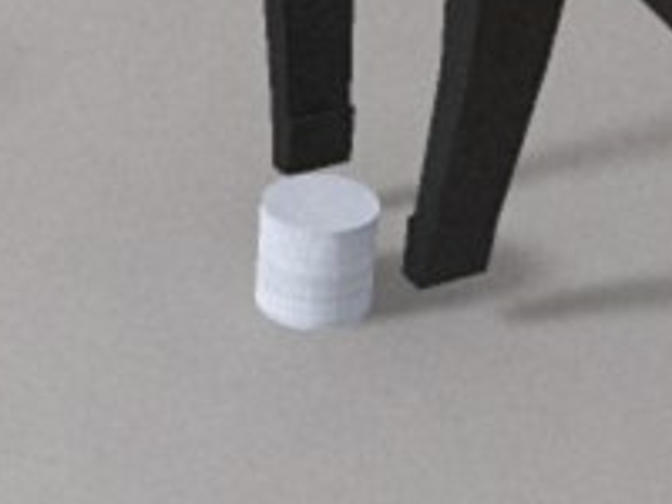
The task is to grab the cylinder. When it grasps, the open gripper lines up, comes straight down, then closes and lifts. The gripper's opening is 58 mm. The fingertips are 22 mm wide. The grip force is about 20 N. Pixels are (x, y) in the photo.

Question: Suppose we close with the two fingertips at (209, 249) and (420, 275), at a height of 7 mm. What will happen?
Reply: It's held firmly, and lifts cleanly.
